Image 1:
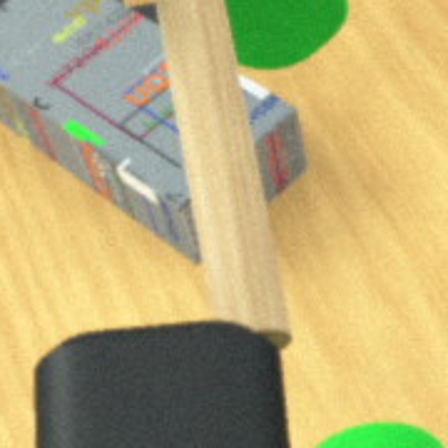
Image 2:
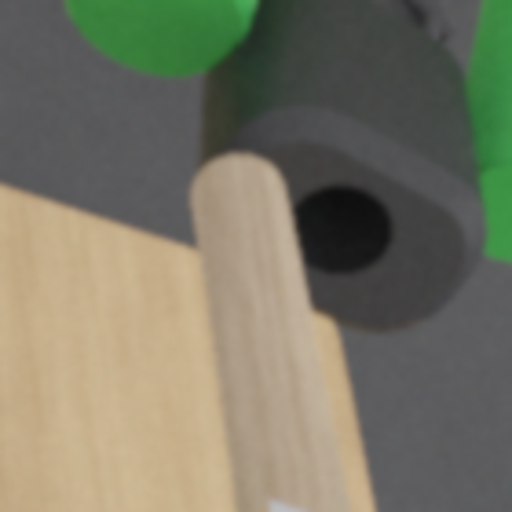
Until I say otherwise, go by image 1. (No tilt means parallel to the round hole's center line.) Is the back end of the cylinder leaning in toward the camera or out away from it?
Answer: toward

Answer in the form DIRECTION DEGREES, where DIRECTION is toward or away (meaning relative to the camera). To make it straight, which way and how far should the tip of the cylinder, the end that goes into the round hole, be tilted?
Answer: toward 4

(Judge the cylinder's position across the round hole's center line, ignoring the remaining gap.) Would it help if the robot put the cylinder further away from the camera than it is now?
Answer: No

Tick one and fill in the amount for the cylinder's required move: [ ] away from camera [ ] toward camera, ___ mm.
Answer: Toward camera, 1 mm

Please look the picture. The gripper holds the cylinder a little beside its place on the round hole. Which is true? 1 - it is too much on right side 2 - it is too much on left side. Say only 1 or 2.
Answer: 1

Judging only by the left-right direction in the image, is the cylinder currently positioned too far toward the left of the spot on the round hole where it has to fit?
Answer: No

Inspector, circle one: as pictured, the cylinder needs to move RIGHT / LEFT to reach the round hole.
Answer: Left

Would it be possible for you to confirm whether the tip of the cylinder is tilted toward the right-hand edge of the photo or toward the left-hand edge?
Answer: It is tilted toward the right-hand edge.

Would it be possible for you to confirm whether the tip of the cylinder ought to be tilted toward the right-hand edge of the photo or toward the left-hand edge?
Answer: It ought to be tilted toward the left-hand edge.

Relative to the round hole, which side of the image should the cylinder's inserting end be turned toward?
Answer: Left
